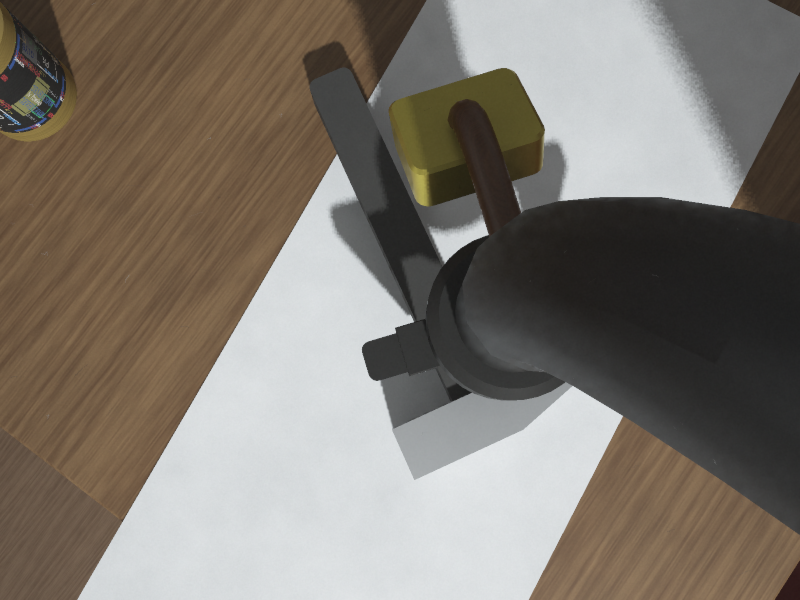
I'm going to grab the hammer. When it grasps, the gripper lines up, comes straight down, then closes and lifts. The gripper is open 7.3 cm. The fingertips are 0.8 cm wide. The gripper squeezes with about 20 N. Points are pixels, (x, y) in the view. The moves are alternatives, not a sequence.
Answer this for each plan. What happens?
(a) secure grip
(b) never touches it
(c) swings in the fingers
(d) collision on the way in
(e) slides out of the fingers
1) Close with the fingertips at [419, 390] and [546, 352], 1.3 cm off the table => a
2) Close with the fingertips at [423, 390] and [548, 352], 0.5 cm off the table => a
